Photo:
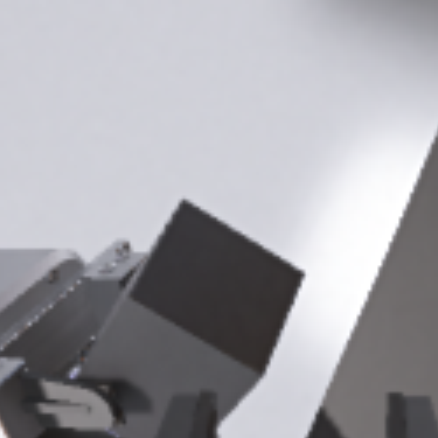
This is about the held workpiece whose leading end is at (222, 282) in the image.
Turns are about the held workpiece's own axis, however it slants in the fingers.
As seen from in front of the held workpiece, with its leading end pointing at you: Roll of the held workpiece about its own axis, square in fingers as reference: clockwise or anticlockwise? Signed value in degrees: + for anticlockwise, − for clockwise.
15.3

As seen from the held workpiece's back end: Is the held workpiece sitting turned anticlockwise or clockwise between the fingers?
Clockwise

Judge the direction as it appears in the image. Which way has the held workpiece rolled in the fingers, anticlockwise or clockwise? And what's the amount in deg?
Anticlockwise, 15.3°

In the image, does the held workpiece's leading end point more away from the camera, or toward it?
Toward
